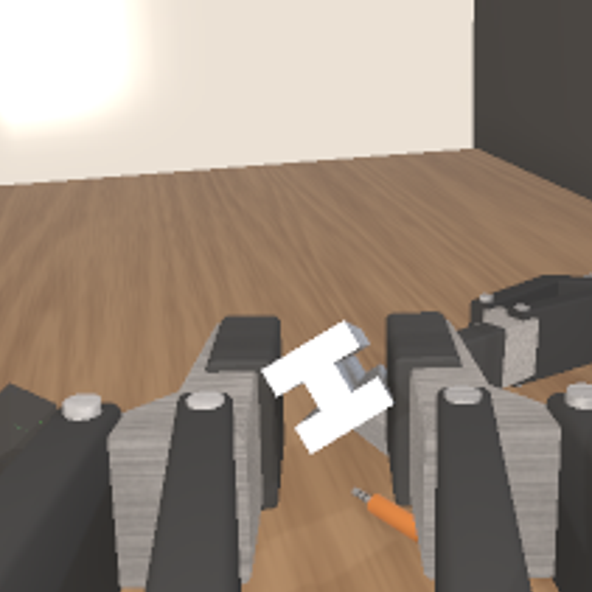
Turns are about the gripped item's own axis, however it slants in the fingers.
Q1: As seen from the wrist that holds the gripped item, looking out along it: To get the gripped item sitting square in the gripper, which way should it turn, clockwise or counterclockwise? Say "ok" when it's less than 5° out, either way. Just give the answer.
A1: clockwise

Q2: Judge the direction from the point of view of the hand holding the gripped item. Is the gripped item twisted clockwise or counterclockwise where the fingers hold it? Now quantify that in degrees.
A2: 30° counterclockwise
